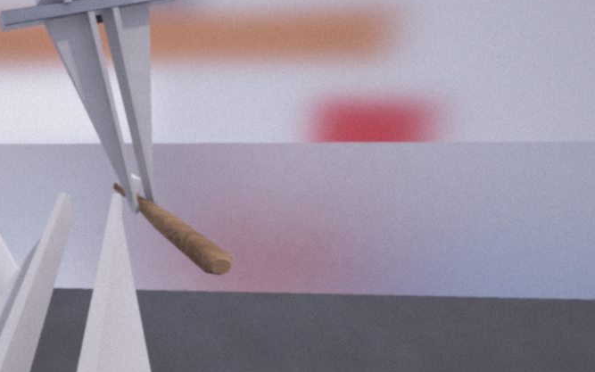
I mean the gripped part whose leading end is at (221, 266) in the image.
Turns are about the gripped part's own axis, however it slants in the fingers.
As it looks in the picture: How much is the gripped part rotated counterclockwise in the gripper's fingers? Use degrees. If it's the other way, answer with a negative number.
-29

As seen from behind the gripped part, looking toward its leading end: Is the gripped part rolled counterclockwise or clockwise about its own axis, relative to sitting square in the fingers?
Counterclockwise

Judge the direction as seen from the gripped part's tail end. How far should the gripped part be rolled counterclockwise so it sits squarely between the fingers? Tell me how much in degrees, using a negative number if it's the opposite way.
-29
